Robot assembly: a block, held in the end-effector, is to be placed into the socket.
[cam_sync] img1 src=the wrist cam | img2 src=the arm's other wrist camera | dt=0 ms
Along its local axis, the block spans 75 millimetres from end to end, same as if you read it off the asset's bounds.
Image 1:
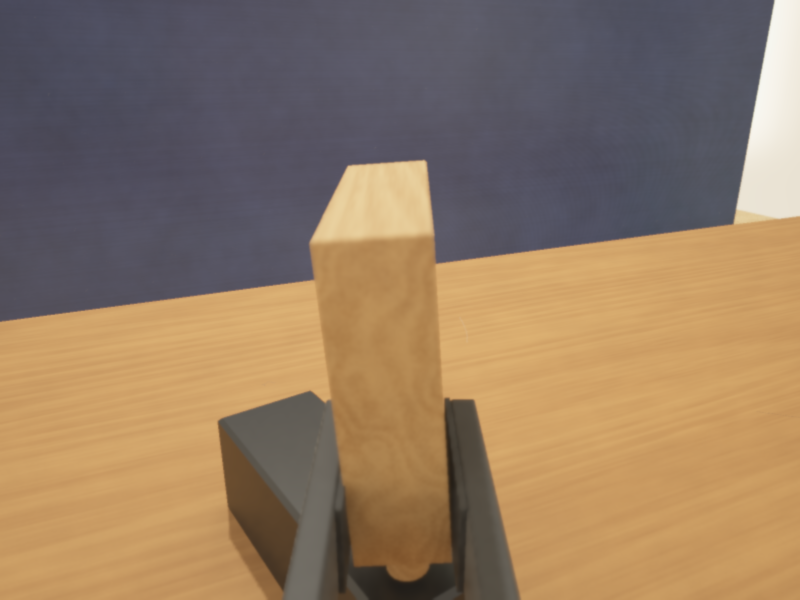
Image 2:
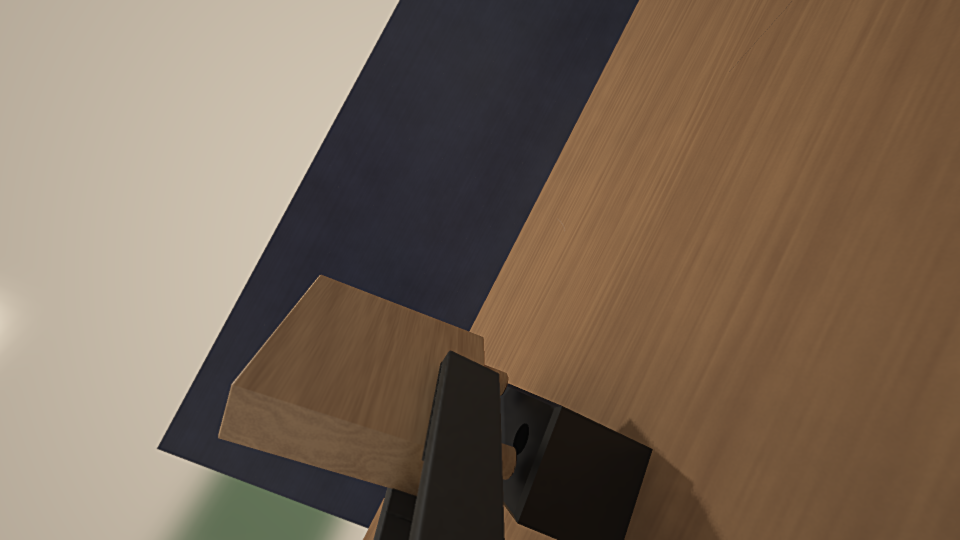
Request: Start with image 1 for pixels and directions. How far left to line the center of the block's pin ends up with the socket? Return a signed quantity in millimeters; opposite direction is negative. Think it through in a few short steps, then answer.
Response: Leading end at [408, 509], socket at [379, 505]
Gap along the axis ≈ 3.3 mm
Pushed straight in, it lands at [408, 520]
Its miss has a component of 29.4 px right
Scale that way ≈ 4.2 px/mm
Offset = 29.4 / 4.2 = 7.0 mm
So: 7.0

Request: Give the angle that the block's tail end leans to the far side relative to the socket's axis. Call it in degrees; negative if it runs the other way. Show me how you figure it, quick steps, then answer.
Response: Leading end at [408, 509]
50 mm back along its center line: [391, 314]
If it were straight, that would be at [408, 308]
The difference has a component of 4.4 px to the near side
At about 1.81 px/mm, that's 4.4 / 1.81 = 2.4 mm
Its tail end leans asin(2.4 / 50) = 3° that way, so its leading end points to the far side
So: -3

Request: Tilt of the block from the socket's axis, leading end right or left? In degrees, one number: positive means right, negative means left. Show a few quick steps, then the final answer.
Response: Leading end at [408, 509]
50 mm back along its center line: [391, 314]
If it were straight, that would be at [408, 308]
The difference has a component of 17.6 px left
At about 4.93 px/mm, that's 17.6 / 4.93 = 3.6 mm
Its tail end leans asin(3.6 / 50) = 4° that way, so its leading end points right
So: 4

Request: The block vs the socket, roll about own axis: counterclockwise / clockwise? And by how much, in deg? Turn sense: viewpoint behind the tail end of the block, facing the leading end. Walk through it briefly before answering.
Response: Across its leading end, its midline runs from [390, 509] to [427, 508]
Matched to the socket, that would run from [393, 517] to [423, 500]
So it's rolled about 36° clockwise
So: 36° clockwise

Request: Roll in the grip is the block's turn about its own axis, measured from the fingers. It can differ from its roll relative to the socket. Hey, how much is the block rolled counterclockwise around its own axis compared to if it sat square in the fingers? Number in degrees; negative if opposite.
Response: -1

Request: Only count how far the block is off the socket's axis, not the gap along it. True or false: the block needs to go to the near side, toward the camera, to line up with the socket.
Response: False

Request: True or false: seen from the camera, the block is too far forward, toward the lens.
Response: True

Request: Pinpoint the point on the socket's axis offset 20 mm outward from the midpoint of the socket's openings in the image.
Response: [377, 434]

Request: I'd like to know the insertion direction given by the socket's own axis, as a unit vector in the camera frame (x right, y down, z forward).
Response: [0.00, 0.94, 0.34]

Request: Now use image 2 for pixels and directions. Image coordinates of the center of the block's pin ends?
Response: [506, 419]

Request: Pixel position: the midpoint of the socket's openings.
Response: [503, 426]

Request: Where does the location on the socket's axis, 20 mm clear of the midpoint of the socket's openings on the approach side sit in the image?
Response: [453, 403]

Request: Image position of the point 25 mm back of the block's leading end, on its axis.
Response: [436, 395]

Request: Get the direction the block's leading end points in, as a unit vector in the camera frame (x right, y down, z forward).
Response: [0.91, 0.38, 0.19]

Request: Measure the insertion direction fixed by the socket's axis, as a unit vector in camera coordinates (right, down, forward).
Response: [0.87, 0.46, 0.17]

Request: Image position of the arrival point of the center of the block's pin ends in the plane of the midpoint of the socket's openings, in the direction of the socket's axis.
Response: [515, 423]

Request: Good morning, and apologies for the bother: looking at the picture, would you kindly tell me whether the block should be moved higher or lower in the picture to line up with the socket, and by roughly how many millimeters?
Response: Lower, by 2.2 mm

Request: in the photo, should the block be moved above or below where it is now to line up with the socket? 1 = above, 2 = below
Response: 2
